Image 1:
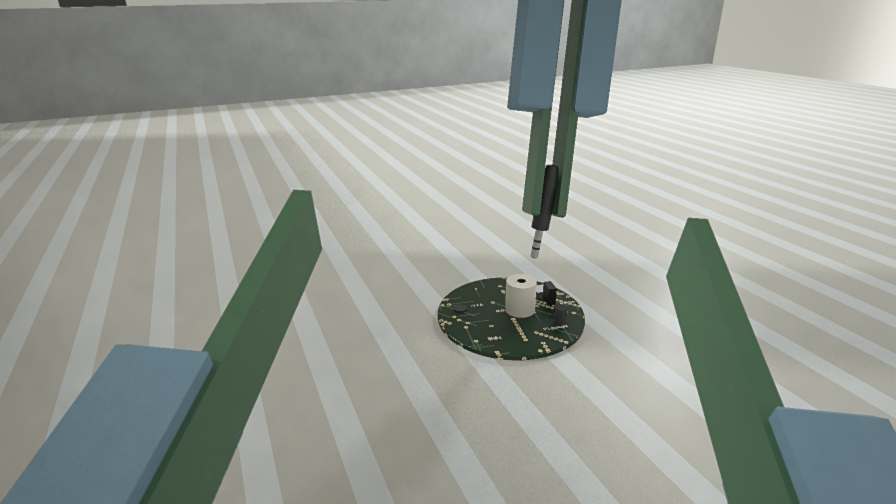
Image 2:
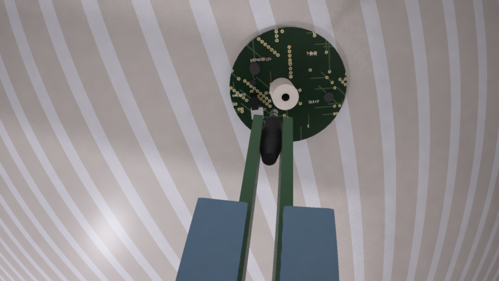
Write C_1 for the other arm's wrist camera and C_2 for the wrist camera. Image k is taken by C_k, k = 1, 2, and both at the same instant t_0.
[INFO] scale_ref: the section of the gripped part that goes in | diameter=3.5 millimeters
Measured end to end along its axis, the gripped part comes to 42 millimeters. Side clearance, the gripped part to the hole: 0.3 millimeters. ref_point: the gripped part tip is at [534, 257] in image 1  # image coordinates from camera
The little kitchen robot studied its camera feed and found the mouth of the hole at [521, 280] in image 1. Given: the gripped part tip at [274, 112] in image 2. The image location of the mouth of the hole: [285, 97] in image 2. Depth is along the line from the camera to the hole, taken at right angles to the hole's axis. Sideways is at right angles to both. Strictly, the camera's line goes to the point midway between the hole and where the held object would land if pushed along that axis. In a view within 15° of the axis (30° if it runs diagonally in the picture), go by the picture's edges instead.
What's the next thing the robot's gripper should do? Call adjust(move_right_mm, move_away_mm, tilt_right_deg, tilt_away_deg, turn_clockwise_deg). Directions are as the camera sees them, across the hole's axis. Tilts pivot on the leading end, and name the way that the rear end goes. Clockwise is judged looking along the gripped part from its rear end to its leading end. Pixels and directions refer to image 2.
adjust(7.8, -1.6, 9, 0, 0)
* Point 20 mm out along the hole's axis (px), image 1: [523, 240]
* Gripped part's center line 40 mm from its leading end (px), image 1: [551, 169]
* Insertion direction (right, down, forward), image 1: [0.01, 0.90, 0.43]
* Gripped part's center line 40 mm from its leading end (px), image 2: [269, 156]
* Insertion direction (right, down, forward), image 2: [-0.03, -0.42, 0.91]
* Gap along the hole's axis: 9.0 mm
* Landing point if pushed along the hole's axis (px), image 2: [272, 106]
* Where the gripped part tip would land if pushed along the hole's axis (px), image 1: [532, 275]
